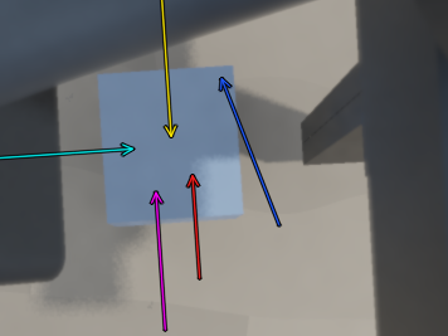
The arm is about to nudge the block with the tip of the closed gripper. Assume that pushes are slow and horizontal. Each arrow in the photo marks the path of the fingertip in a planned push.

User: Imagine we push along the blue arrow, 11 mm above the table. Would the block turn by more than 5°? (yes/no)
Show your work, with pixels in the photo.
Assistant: The push goes from (279, 225) to (221, 78).
In the photo, it goes mostly up.
The center of mass is at (170, 151).
The push's line passes right of the center of mass.
Pushing up, right of the center of mass, turns it counterclockwise.
Answer: yes
